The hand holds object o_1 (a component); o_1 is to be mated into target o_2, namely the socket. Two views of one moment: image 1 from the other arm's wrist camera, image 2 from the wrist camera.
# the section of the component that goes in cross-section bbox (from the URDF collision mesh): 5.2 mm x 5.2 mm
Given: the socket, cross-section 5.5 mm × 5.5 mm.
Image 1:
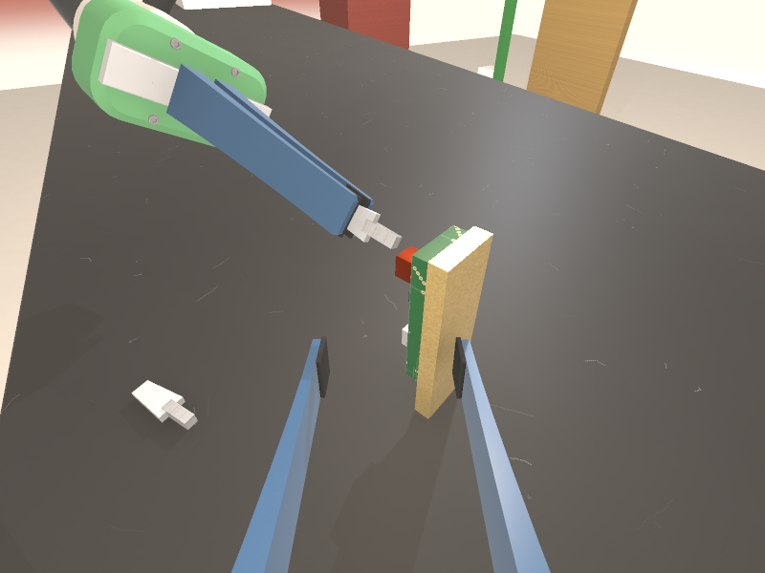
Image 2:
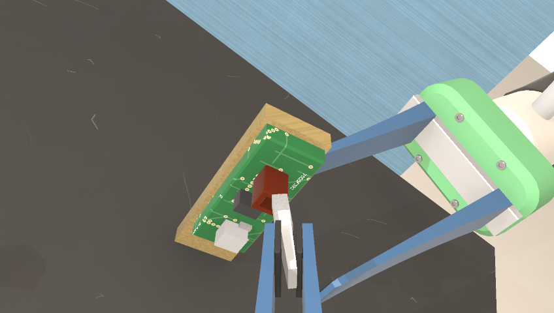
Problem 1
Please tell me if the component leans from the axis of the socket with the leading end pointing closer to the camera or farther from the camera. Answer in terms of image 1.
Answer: farther
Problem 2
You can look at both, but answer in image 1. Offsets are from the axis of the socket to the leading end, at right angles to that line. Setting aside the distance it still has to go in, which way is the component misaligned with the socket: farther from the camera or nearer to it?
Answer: Nearer
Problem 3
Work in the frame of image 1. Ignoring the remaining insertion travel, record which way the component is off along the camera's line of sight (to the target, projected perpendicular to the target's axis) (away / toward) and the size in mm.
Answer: Toward, 5 mm
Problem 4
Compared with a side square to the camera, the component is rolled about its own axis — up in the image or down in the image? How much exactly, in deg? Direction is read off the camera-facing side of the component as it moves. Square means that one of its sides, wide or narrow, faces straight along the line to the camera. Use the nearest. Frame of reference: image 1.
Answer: Unclear from this view: probably between 17 degrees up and 18 degrees down. A closer look or another angle would help.
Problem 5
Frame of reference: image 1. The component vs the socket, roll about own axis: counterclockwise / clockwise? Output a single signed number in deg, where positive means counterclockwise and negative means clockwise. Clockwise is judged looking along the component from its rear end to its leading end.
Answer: 30
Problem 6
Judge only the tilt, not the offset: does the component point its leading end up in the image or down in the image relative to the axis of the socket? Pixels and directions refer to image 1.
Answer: down
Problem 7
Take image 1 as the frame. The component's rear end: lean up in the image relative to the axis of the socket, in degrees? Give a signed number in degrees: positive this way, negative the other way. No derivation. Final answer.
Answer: 5
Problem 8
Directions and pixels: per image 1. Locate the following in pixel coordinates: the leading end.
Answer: (396, 242)
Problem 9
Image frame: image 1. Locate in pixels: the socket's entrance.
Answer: (402, 260)
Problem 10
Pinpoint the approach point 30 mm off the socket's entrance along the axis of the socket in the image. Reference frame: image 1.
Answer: (347, 233)
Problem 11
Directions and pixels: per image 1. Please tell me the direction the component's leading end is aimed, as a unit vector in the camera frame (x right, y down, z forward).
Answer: [0.79, 0.51, -0.35]
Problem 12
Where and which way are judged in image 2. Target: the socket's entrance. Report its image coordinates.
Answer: (269, 204)
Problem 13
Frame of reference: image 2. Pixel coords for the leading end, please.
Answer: (279, 199)
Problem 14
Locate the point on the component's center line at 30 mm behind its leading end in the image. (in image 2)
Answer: (290, 267)
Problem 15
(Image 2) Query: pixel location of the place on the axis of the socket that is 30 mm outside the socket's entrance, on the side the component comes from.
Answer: (265, 277)
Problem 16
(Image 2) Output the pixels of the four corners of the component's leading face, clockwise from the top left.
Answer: (271, 194), (287, 193), (286, 204), (271, 206)
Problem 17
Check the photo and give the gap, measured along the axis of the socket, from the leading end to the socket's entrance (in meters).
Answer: 0.003 m
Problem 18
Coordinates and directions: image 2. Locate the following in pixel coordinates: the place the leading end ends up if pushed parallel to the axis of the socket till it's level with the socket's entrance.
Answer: (279, 192)
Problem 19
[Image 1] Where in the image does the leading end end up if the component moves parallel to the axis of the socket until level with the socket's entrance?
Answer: (403, 246)
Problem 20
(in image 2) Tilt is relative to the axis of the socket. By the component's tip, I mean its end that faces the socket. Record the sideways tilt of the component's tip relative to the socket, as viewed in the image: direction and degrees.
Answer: Left, 7°
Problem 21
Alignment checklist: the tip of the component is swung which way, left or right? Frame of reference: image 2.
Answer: left
